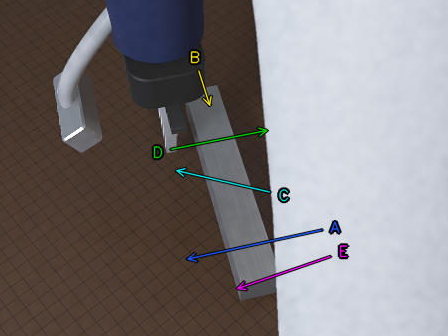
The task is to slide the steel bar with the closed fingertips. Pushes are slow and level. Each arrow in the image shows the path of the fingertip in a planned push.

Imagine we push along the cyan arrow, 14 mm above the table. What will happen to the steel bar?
It slides along with almost no turn.

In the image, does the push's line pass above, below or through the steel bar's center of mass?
Through it
